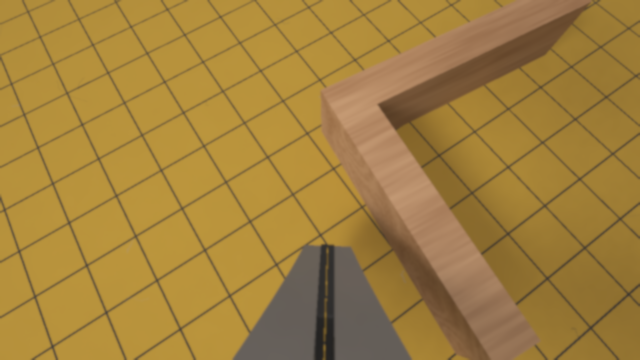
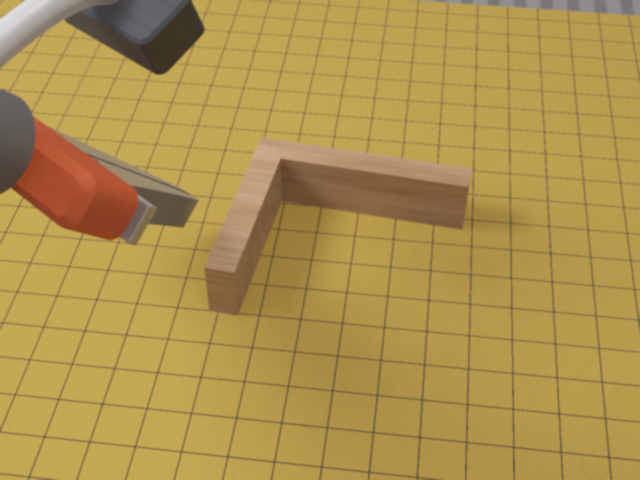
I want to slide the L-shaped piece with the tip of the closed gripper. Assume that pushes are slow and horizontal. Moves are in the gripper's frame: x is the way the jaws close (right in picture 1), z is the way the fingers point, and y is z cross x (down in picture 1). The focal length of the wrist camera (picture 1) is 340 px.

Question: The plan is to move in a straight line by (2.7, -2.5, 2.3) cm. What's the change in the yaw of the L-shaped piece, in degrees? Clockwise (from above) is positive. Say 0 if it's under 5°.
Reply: 0

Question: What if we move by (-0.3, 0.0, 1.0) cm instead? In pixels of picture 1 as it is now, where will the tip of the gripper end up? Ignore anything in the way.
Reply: (319, 247)

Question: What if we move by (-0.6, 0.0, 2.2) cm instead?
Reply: (312, 229)

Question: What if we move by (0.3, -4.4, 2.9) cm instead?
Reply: (341, 115)
